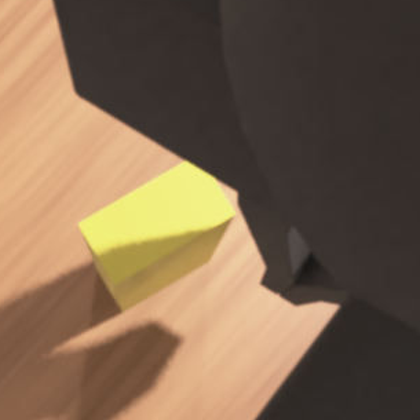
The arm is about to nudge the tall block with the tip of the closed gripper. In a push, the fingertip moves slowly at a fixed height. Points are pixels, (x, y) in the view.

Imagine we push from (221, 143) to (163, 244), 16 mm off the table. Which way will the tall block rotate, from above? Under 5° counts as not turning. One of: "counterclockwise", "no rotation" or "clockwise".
no rotation
